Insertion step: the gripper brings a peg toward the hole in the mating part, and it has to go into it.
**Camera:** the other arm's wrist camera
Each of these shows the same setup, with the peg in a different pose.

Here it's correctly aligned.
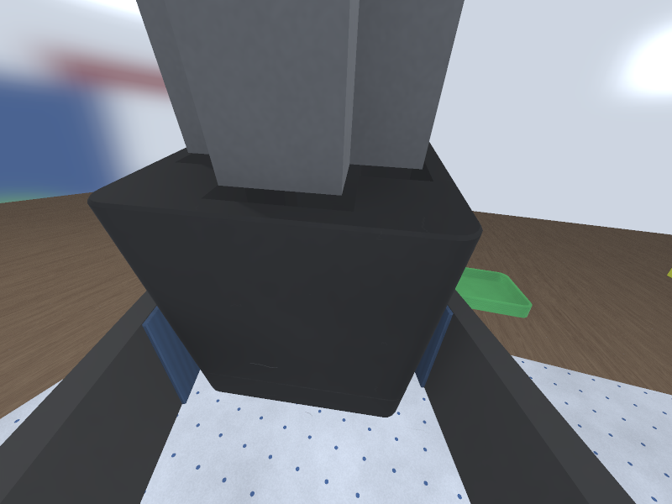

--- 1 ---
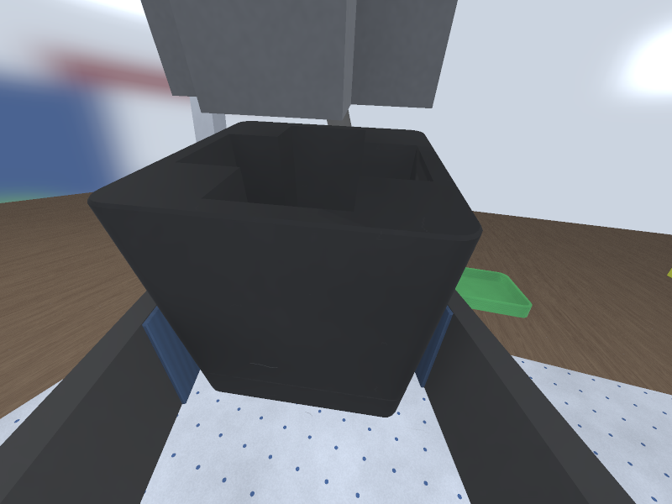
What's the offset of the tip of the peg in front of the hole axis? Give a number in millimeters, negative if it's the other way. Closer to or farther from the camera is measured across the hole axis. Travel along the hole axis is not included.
-1
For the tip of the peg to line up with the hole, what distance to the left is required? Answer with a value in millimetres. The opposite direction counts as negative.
0
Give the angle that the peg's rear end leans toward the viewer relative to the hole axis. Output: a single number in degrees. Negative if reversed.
0

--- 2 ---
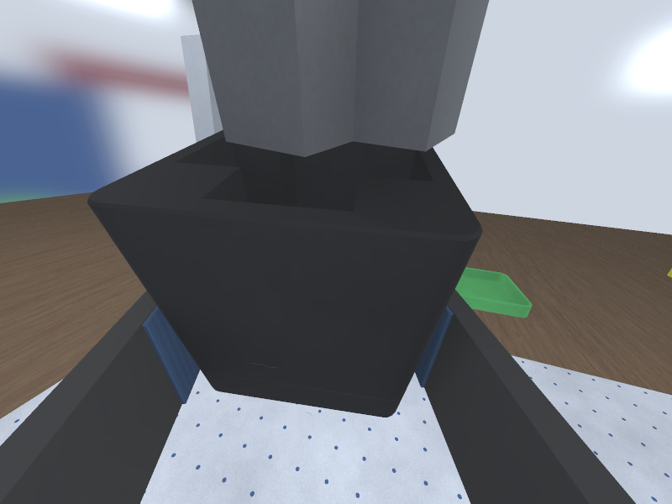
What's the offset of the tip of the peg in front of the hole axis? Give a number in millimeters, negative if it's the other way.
-3
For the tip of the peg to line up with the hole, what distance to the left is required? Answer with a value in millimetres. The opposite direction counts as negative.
5
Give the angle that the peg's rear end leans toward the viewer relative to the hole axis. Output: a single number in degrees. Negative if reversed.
-3

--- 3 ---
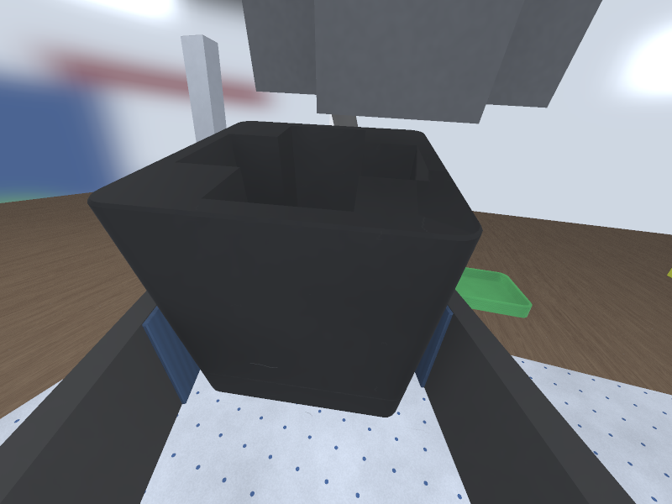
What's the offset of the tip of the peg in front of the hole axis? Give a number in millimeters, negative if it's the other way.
1
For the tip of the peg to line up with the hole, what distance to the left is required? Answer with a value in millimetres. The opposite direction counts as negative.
13
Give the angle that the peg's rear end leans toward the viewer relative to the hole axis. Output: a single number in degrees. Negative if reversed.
2

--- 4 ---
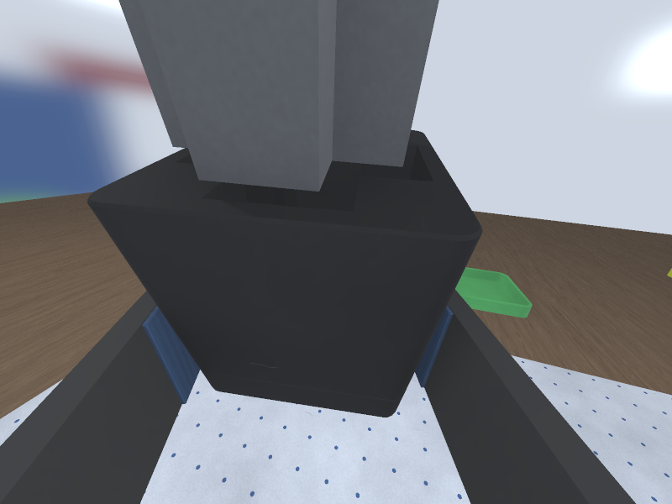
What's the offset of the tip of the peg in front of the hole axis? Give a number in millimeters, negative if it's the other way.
-1
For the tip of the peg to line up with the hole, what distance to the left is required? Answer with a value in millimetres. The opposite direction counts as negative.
-3
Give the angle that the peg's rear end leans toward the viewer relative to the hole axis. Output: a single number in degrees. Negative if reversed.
1

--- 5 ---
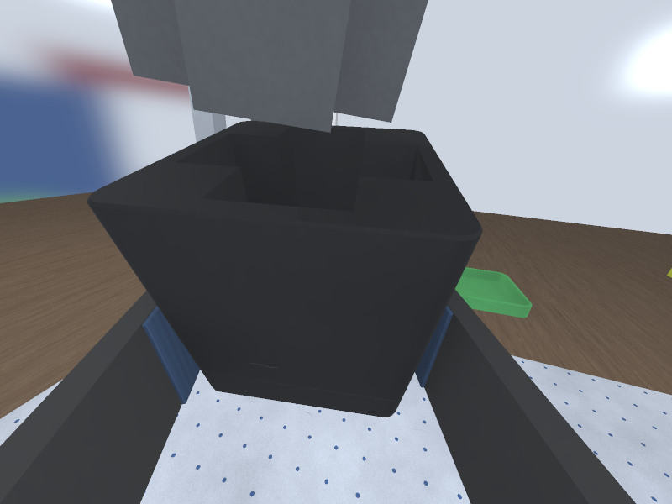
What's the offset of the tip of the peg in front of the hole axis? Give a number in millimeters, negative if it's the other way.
-5
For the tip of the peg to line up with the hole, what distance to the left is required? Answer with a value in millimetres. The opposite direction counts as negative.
-5
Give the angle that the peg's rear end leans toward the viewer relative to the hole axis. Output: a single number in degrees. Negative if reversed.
4

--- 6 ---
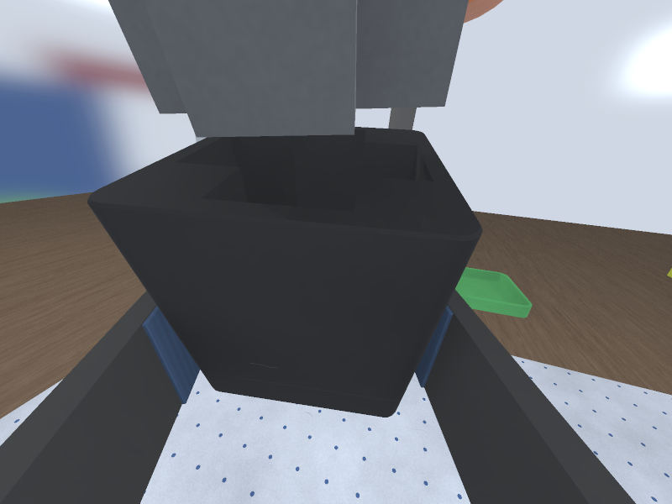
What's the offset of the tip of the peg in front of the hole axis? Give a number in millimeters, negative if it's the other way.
3
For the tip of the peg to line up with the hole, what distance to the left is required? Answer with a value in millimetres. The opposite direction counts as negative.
-1
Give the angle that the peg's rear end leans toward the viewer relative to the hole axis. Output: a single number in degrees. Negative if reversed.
2

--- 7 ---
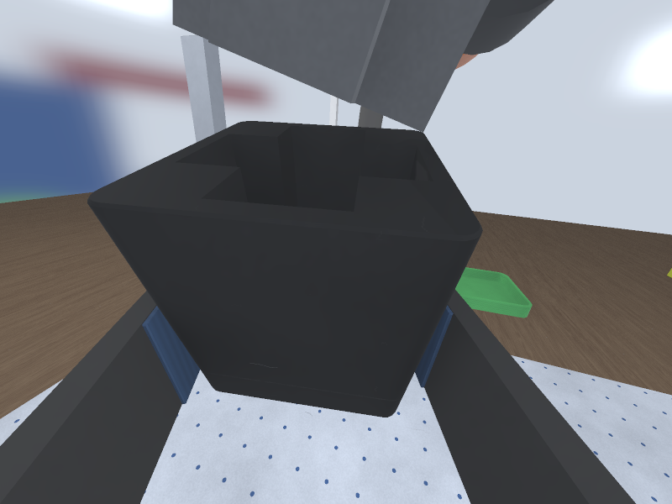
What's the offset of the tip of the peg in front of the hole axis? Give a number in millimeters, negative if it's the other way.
-3
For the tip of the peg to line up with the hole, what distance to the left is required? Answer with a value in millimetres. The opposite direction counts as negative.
1
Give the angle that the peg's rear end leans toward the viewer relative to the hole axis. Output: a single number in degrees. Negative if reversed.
-3
